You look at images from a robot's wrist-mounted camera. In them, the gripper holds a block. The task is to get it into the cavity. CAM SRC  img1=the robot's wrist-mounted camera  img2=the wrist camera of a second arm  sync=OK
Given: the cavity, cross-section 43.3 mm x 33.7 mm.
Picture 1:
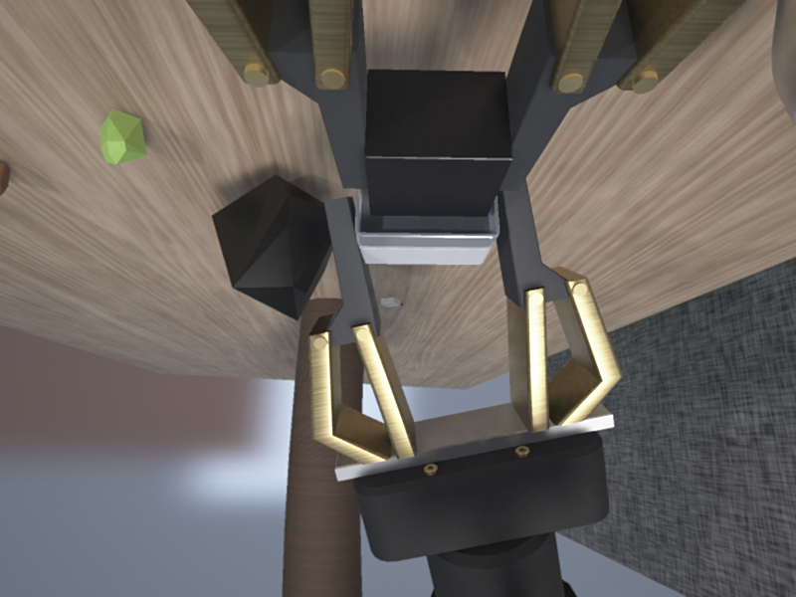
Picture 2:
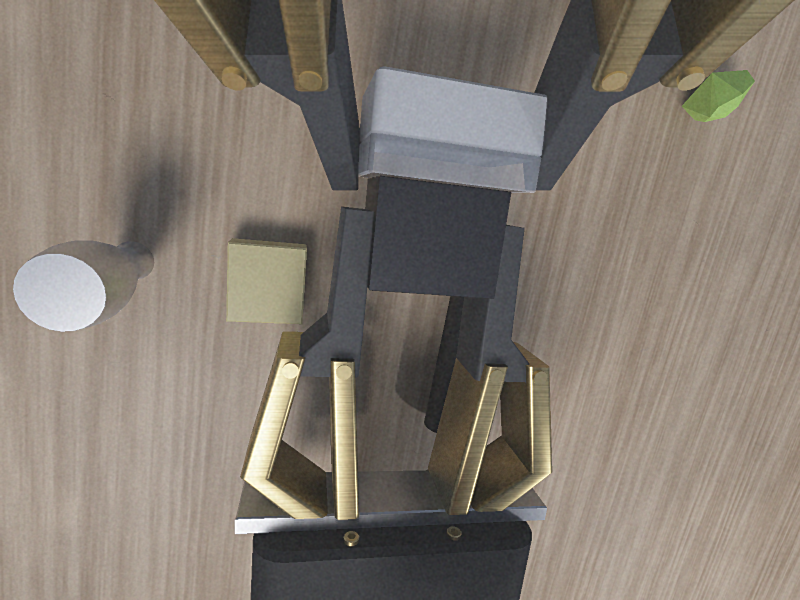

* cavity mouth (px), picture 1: (426, 185)
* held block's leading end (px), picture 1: (427, 178)
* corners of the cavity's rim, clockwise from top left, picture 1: (361, 140), (490, 142), (496, 234), (358, 232)
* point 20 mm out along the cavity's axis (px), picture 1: (432, 147)
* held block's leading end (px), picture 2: (434, 184)
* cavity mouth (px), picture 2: (438, 183)
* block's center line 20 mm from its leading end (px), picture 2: (426, 251)
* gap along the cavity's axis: 0 mm
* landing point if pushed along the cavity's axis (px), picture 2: (434, 183)
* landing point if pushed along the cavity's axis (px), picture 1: (427, 178)

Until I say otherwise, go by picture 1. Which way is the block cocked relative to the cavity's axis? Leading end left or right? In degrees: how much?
0°

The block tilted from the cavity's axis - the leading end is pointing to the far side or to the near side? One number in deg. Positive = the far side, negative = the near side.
0

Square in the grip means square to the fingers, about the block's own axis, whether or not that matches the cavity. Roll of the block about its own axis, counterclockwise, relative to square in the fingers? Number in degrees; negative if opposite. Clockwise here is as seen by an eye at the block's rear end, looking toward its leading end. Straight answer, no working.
0

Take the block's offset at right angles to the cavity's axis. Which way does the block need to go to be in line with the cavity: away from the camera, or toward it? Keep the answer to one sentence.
It needs to go toward the camera.

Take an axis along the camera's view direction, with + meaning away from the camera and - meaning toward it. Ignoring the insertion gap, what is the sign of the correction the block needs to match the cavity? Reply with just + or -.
-

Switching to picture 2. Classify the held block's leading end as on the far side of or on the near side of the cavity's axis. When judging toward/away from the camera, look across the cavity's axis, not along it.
far side

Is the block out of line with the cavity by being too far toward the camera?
No
